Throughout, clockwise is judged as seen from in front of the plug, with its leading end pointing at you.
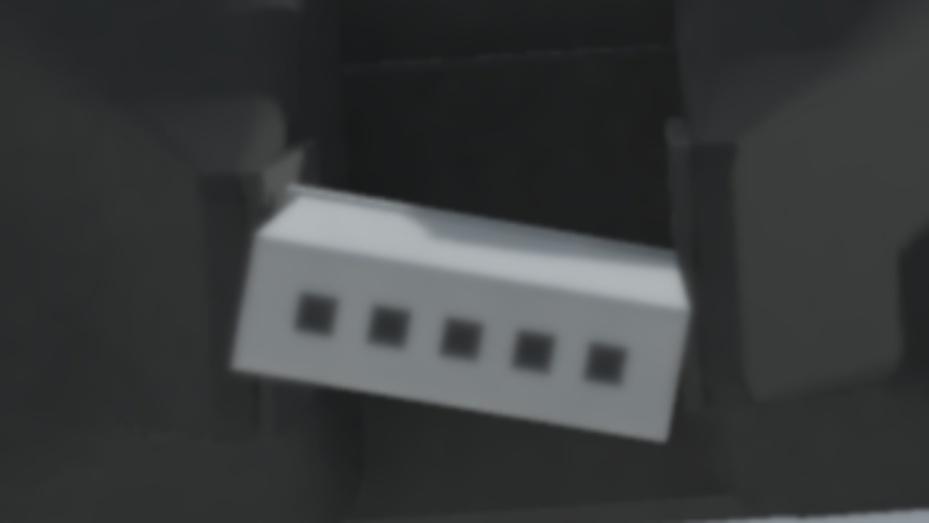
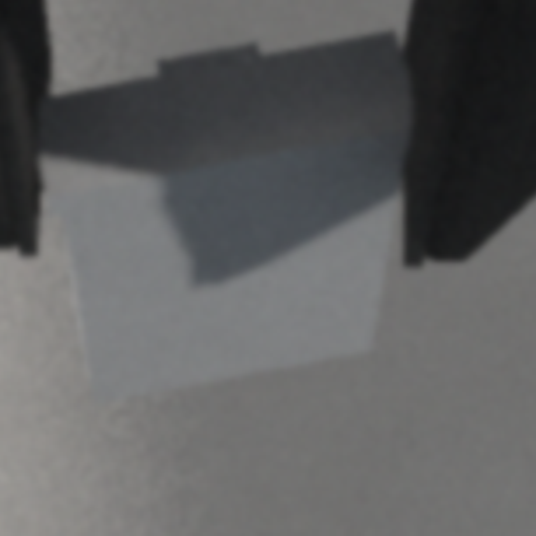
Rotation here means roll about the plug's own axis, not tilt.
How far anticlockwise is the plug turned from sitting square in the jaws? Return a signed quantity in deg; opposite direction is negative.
-14
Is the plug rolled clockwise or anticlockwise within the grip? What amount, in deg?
Clockwise, 14°
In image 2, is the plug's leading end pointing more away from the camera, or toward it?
Away
